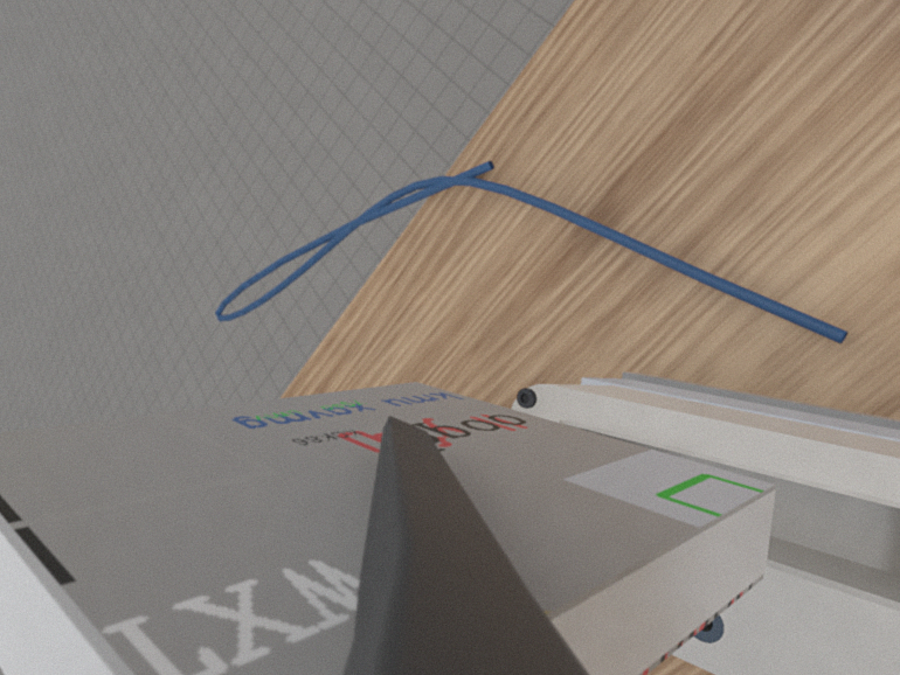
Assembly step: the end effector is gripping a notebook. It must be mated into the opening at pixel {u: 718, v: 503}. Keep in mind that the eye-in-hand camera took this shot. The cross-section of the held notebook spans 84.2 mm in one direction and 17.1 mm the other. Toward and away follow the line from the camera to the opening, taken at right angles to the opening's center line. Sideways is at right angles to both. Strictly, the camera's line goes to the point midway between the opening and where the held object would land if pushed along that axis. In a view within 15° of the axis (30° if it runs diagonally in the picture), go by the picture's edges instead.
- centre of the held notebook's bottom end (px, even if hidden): x=556, y=460
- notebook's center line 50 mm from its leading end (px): x=403, y=505
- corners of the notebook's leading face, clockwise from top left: x=418, y=384, x=773, y=487, x=762, y=573, x=413, y=442
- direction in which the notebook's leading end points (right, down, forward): [0.74, 0.02, 0.67]
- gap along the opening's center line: 48 mm
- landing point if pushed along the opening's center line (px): x=643, y=448
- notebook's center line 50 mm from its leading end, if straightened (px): x=412, y=479
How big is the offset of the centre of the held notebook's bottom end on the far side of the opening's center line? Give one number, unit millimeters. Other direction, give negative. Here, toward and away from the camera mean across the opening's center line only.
13
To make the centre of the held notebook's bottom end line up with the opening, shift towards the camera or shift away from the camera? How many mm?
towards, 13 mm
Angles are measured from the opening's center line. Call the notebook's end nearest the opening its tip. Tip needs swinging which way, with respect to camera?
Away from the camera.
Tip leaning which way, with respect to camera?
Toward the camera.
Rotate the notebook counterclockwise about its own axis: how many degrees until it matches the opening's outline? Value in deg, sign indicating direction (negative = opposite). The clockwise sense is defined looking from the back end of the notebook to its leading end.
1
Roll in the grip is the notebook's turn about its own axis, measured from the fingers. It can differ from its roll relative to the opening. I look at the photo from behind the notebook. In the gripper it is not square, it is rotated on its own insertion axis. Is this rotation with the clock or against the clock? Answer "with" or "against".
against
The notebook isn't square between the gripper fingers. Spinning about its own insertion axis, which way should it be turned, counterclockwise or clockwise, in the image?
clockwise
